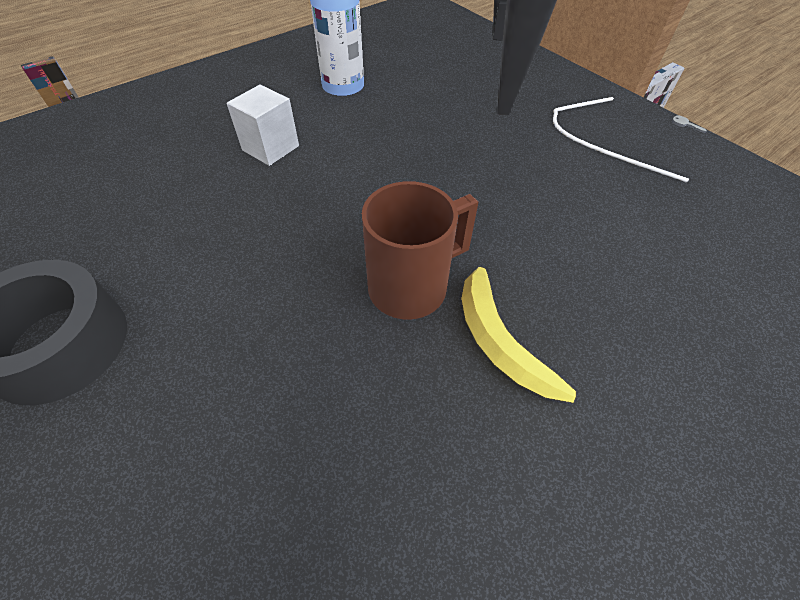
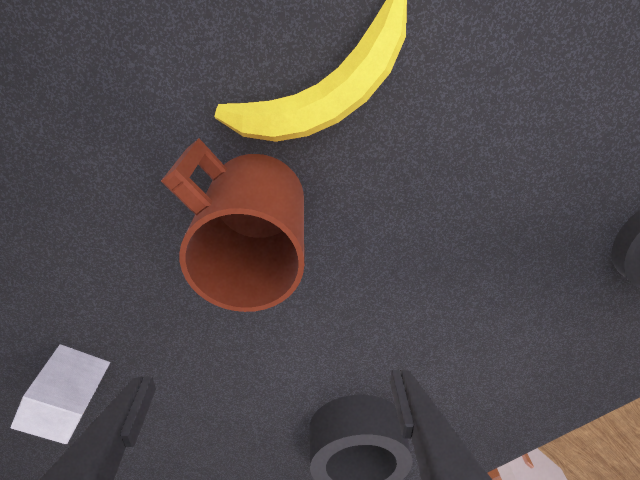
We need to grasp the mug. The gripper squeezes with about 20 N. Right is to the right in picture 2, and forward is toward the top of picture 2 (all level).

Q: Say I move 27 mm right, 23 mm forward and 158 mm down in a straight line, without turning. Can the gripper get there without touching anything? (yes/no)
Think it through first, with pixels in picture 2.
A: Path of the gripper's tip: (273, 378) to (334, 138)
Height above the table: 220 mm to 62 mm
Nothing is in the way.
Answer: yes
